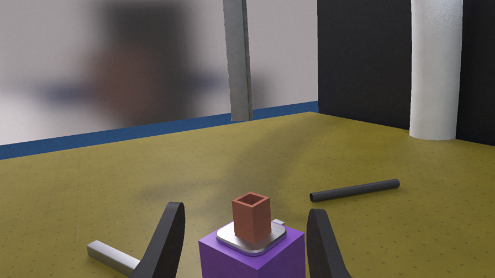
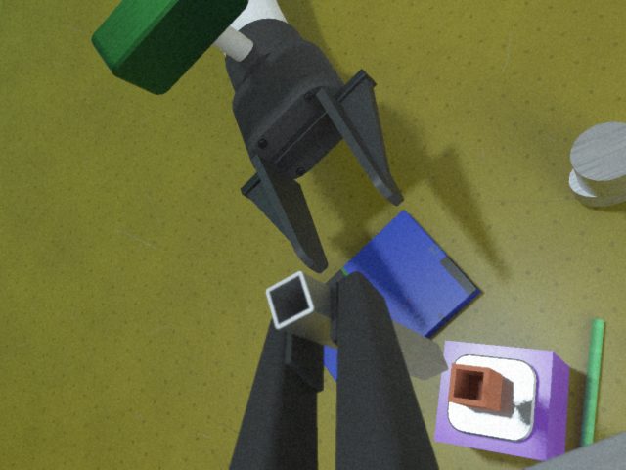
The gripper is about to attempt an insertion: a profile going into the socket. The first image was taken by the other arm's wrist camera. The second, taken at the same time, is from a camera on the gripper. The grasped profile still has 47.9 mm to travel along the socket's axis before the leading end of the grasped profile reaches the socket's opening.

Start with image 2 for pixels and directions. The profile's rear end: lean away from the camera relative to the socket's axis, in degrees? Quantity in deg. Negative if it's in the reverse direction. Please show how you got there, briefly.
Tip at (430,361)
50 mm back along its center line: (371,335)
If it were straight, that would be at (372,336)
The difference has a component of 1.3 px further from the camera
At about 3.28 px/mm, that's 1.3 / 3.28 = 0.4 mm
Its rear end leans asin(0.4 / 50) = 0° that way
Final answer: 0

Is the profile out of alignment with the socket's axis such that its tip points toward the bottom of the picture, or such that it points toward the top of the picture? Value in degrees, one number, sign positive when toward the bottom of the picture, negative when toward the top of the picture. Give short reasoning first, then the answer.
Tip at (430,361)
50 mm back along its center line: (371,335)
If it were straight, that would be at (372,336)
The difference has a component of 0.2 px toward the top of the picture
At about 3.62 px/mm, that's 0.2 / 3.62 = 0.1 mm
Its rear end leans asin(0.1 / 50) = 0° that way
Final answer: 0

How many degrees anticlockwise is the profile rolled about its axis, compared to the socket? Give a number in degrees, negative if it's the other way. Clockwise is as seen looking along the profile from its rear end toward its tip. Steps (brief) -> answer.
Across its tip, its midline runs from (417,367) to (443,355)
Matched to the socket, that would run from (416,360) to (444,363)
So it's rolled about 30° anticlockwise
Final answer: 30

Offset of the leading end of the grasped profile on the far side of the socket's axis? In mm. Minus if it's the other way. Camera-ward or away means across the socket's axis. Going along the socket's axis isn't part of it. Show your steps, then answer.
Image 2: tip at (430,361), socket at (468,384)
Image 1: tip at (242,119), socket at (250,199)
Let g be the gap along the axis, d the offset away from image 2's camera, and s the offset downward in image 2
s ≈ -2.3 mm
In image 2 it looks 14.3 mm out along the axis: 0.28 g + 0.96 d + 0.01 s = 14.3
In image 1 it looks 42.8 mm out along the axis: 0.91 g - 0.35 d + 0.22 s = 42.8
Solving: g = 47.9 mm, d = 0.9 mm
Final answer: 0.9

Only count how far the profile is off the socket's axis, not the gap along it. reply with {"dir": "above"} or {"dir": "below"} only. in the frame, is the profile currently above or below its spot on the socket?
{"dir": "above"}

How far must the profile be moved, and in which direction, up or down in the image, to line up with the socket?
2.3 mm down

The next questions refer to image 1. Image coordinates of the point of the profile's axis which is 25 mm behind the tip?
(239,71)

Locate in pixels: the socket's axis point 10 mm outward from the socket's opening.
(249,183)

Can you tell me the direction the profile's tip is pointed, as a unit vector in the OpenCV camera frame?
[0.06, 0.97, 0.25]

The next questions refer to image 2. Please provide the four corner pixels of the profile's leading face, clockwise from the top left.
(412,354), (437,342), (449,369), (423,381)

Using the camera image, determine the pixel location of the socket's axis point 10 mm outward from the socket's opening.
(461,381)

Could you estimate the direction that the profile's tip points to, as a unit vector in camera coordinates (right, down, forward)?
[0.48, 0.31, 0.82]

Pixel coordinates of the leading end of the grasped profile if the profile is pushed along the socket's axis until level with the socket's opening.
(468,378)

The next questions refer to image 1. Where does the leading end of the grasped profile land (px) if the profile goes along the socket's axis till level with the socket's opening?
(248,200)
